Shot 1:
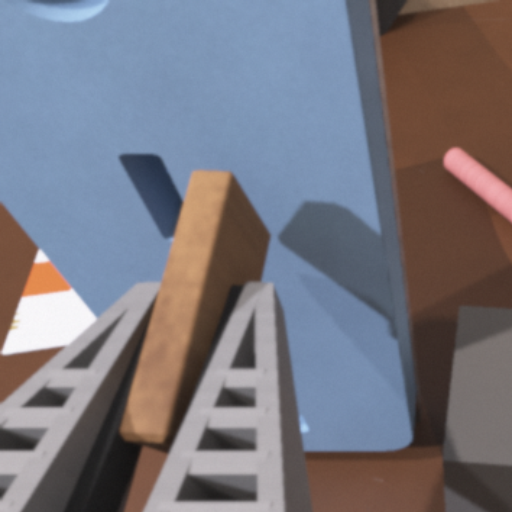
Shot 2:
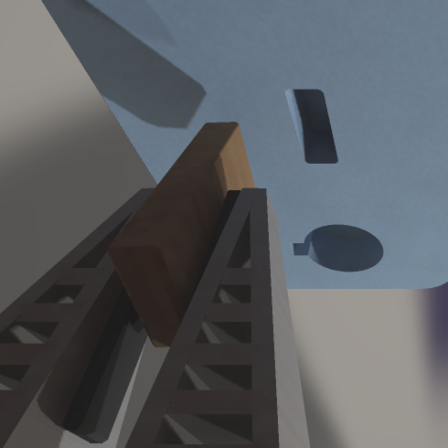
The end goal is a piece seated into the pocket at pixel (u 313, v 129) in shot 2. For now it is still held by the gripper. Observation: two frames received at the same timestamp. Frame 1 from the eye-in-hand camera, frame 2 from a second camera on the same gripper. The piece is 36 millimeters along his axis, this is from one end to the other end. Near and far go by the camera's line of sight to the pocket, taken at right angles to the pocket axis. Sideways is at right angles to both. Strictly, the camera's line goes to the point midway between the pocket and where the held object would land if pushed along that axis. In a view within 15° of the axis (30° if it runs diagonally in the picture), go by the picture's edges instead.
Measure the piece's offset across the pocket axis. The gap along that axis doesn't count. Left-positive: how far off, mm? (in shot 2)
10.7 mm
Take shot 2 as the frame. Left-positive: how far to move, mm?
-10.7 mm
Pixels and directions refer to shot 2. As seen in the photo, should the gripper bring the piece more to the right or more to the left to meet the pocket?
It should bring it more to the right.
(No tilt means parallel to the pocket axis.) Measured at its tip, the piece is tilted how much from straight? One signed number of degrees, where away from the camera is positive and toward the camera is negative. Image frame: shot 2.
+17°
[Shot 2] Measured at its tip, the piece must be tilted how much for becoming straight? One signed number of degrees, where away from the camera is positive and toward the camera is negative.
-17°
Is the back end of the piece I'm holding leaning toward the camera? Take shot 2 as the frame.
Yes.
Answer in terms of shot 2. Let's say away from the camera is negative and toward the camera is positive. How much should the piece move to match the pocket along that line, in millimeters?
+9.0 mm
